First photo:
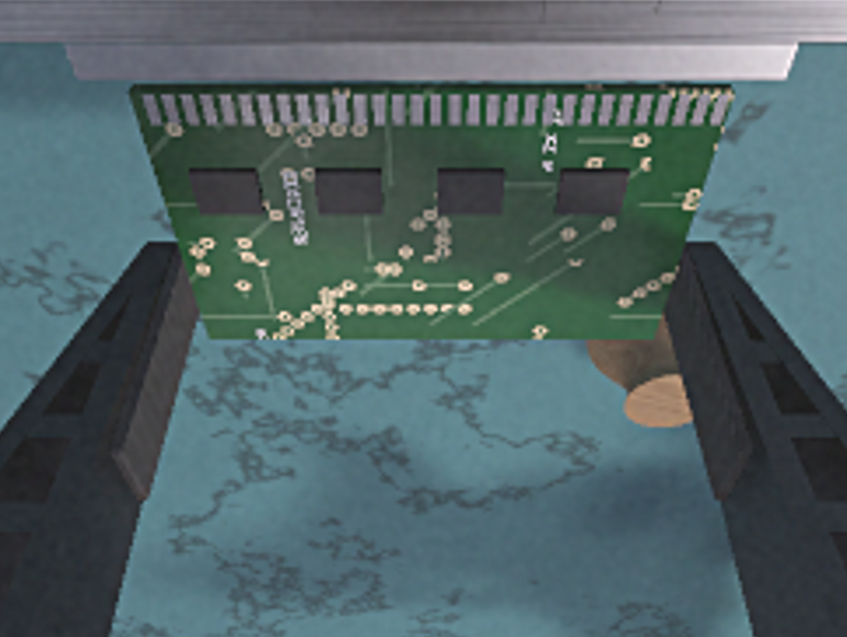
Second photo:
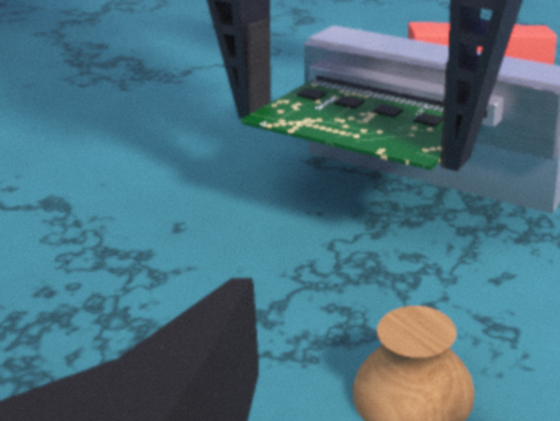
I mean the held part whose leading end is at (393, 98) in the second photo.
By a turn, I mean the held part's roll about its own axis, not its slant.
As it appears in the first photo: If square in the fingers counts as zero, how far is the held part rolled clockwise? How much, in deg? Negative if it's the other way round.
0.0
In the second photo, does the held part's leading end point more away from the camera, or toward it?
away
